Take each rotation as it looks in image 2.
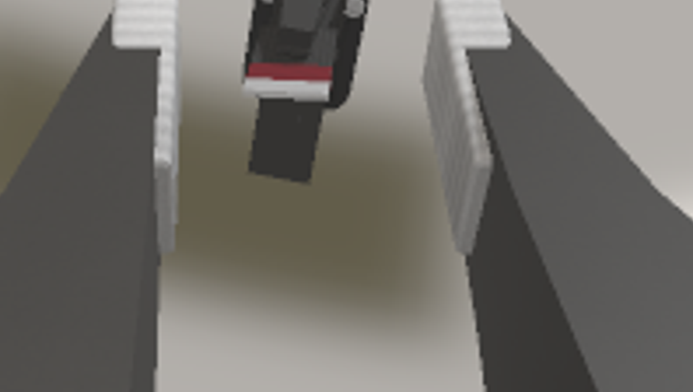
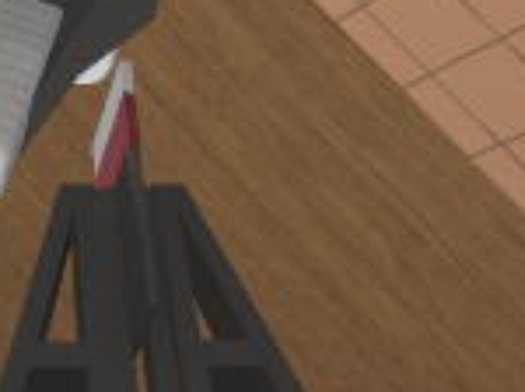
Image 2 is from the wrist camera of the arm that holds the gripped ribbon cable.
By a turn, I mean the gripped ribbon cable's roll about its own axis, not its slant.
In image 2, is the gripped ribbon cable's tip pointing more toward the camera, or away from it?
Away
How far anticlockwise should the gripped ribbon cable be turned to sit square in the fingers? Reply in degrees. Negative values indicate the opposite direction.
+8.4
